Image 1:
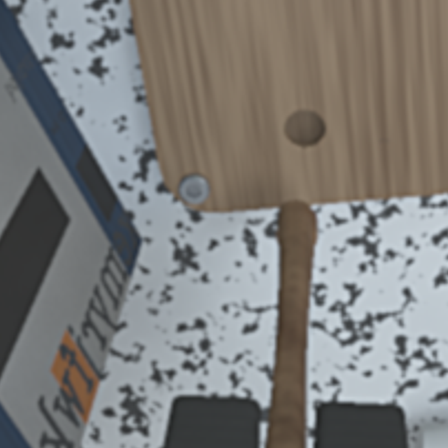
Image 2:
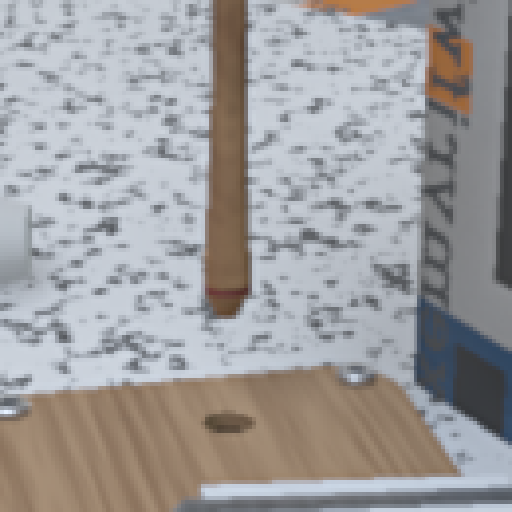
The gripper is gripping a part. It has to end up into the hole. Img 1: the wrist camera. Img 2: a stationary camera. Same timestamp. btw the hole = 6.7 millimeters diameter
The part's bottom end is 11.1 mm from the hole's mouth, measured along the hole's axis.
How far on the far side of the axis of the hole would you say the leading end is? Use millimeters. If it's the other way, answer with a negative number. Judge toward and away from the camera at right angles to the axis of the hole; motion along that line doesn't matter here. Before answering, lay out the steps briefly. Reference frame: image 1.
Image 1: leading end at (298, 210), hole at (304, 129)
Image 2: leading end at (227, 315), hole at (228, 422)
Let g be the gap along the axis, d the offset away from image 1's camera, and s the offset to the right in image 1
s ≈ -0.5 mm
In image 1 it looks 13.0 mm out along the axis: 0.4 g + 0.92 d = 13.0
In image 2 it looks 14.0 mm out along the axis: 0.9 g + 0.43 d - 0.04 s = 14.0
Solving: g = 11.1 mm, d = 9.3 mm
So: 9.3
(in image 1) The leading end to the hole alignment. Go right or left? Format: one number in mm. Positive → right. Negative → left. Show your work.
Leading end at (298, 210), hole at (304, 129)
Gap along the axis ≈ 11.1 mm
Pushed straight in, it lands at (299, 179)
Its miss has a component of 3.2 px left
Scale that way ≈ 5.98 px/mm
Offset = 3.2 / 5.98 = 0.5 mm
So: 0.5
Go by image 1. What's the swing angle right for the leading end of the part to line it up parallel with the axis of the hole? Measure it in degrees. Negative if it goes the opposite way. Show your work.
Leading end at (298, 210)
50 mm back along its center line: (288, 407)
If it were straight, that would be at (289, 406)
The difference has a component of 0.8 px left
At about 8.44 px/mm, that's 0.8 / 8.44 = 0.1 mm
Its tail end leans asin(0.1 / 50) = 0° that way
So: 0
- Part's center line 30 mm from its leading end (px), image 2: (228, 97)
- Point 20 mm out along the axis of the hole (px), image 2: (229, 280)
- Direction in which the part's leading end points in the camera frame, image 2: [-0.01, 0.90, 0.44]
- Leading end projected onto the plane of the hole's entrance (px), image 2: (226, 391)
